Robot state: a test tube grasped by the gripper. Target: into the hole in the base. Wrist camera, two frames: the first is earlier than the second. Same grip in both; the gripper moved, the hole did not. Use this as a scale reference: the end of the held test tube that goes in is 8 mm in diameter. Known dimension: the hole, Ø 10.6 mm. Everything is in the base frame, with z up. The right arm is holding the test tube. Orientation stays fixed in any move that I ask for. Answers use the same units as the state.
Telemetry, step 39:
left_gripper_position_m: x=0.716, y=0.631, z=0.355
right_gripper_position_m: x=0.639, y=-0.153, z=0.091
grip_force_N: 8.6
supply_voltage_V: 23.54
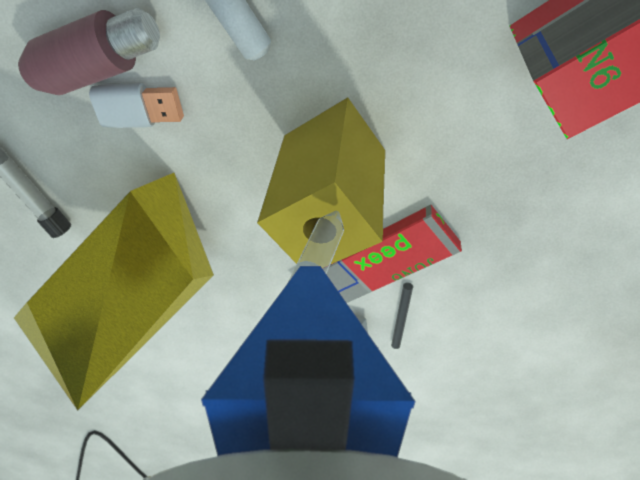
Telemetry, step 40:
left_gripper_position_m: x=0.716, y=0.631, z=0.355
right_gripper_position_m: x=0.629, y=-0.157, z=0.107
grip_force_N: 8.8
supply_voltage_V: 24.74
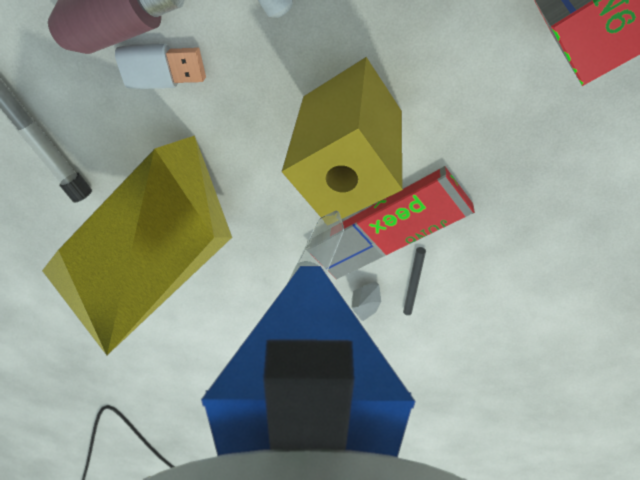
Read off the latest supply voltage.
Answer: 24.74 V

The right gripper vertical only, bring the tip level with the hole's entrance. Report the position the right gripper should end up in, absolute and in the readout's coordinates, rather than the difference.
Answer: x=0.629, y=-0.157, z=0.088
